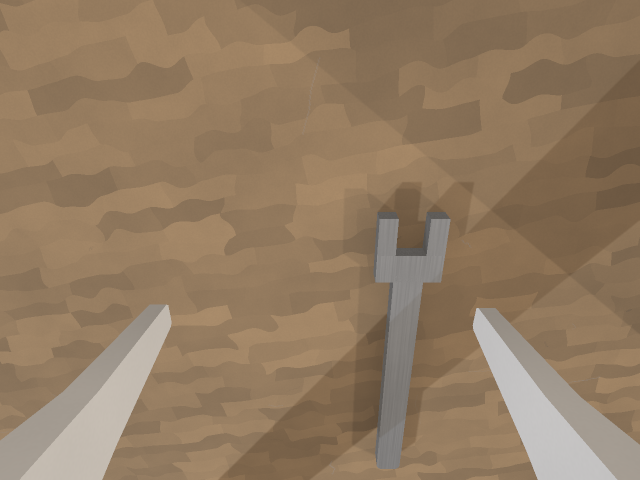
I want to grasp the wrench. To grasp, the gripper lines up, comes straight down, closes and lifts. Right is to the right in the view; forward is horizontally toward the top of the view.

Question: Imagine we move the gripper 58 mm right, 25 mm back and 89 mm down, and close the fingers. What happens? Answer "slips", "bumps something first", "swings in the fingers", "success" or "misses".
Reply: misses

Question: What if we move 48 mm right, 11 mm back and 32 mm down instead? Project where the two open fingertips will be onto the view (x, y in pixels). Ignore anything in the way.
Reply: [326, 287] and [565, 289]

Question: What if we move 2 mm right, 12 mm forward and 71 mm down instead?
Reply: [225, 197] and [429, 198]

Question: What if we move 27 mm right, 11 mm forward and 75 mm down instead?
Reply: [280, 197] and [481, 198]

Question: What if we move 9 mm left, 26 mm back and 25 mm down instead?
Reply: [181, 329] and [418, 332]

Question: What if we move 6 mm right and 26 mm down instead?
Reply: [211, 270] and [466, 272]

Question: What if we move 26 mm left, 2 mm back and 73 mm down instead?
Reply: [171, 224] and [366, 226]

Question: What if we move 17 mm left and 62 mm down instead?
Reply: [180, 230] and [387, 232]

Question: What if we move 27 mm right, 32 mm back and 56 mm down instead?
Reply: [281, 298] and [480, 300]
